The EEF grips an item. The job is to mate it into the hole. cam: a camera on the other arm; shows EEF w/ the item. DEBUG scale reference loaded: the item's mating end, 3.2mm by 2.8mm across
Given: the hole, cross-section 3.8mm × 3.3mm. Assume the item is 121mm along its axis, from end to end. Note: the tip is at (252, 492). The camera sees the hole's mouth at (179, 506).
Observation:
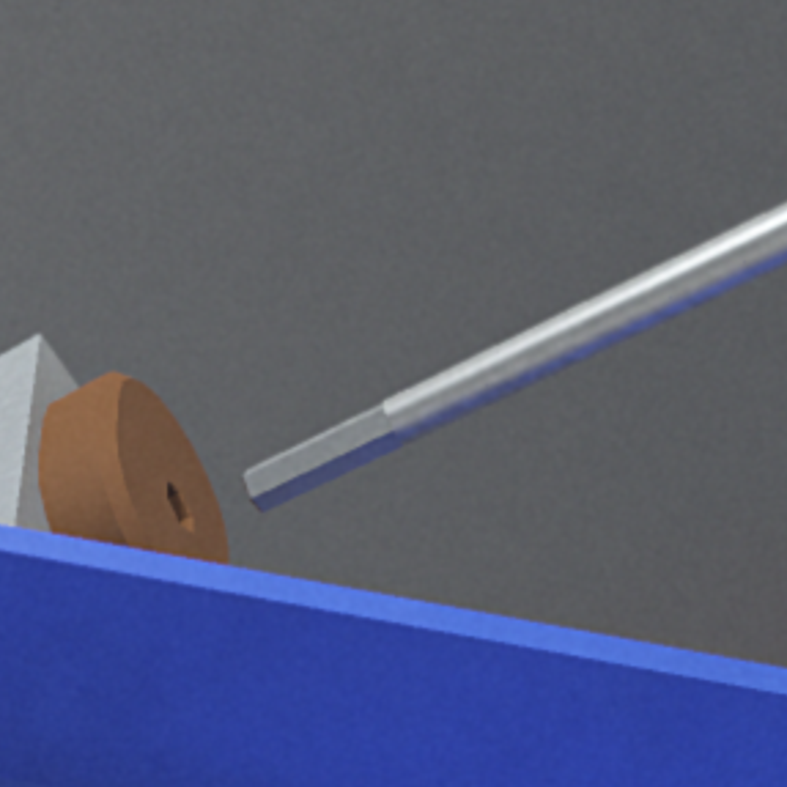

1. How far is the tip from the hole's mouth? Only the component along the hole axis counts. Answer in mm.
5.8 mm
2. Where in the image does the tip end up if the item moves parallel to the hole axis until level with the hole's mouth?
(174, 529)
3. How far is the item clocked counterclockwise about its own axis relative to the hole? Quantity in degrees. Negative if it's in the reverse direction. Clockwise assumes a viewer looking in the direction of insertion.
-20.1
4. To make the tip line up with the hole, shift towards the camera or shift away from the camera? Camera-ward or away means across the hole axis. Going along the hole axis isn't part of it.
away
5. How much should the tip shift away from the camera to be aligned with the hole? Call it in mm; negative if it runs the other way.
3.4
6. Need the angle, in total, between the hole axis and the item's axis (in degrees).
1.0
